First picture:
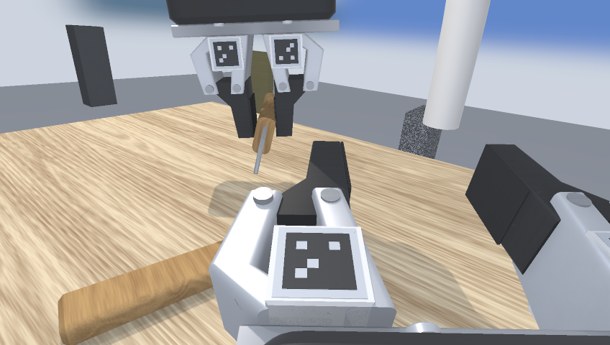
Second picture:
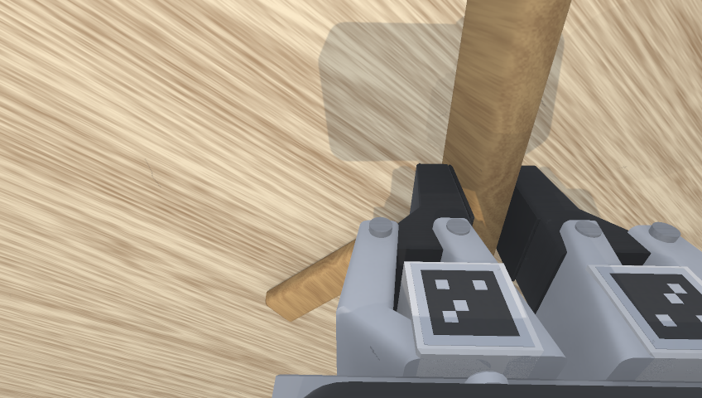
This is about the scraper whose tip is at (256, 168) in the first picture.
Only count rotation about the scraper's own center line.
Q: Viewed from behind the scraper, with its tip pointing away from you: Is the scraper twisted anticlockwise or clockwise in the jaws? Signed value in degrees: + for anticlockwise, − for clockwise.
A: 16

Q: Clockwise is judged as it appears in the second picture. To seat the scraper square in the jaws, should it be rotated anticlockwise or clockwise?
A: clockwise

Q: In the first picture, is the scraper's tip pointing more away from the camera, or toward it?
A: toward

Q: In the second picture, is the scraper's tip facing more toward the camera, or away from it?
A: away

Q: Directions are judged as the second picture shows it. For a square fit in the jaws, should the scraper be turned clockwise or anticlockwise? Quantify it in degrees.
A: clockwise, 16°

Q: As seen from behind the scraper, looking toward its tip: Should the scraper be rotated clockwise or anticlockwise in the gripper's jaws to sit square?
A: clockwise
